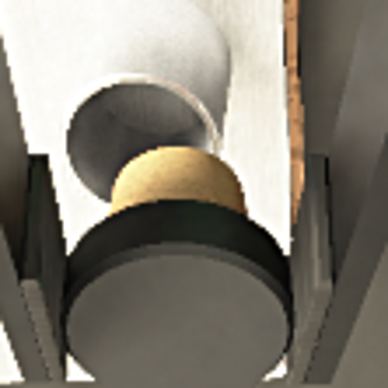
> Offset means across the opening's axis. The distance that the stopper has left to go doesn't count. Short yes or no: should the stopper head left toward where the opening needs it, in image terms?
Yes
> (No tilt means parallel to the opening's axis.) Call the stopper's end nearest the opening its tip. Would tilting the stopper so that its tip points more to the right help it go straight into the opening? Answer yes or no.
yes
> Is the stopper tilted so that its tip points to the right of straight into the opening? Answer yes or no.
no
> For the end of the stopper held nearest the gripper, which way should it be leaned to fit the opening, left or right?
left
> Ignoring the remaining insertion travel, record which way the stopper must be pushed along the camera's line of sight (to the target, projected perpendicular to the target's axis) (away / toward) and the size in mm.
Toward, 1 mm
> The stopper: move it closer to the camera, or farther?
Closer
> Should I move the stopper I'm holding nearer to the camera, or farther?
I should move it nearer.
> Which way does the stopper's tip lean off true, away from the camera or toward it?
Toward
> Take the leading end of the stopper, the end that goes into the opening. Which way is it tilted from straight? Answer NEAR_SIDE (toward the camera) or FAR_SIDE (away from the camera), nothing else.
NEAR_SIDE
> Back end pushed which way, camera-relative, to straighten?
Toward the camera.
